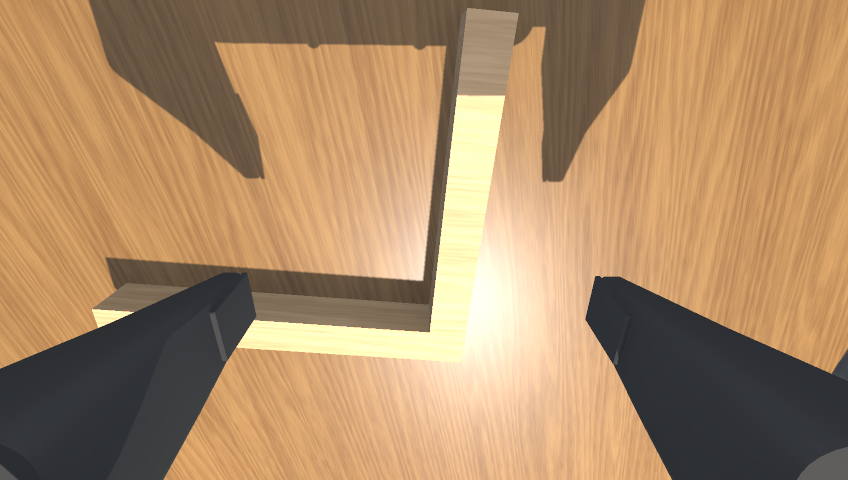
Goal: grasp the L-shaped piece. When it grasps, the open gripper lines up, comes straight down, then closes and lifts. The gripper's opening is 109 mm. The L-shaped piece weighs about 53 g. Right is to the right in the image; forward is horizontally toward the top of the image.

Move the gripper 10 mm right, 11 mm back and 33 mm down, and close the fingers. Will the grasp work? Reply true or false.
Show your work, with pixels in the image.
Open fingertips: (314, 273) and (578, 275)
Their height above the table: 15 mm
Way in: clear.
The fingers overlap it by 6 mm from their tips.
Width at the pads: 16 mm
Once gripped, the pads press on it head-on.
Weight: about 53 g
Center of mass: (359, 270), 40 mm horizontally from the middle of where it's gripped
The pads can hold that.
Answer: true

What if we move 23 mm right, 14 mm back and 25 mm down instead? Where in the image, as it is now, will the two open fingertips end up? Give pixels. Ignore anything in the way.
(342, 289) and (617, 292)

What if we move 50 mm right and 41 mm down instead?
(410, 240) and (669, 243)

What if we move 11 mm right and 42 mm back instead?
(304, 391) and (598, 393)

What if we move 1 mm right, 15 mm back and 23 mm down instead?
(285, 293) and (561, 296)
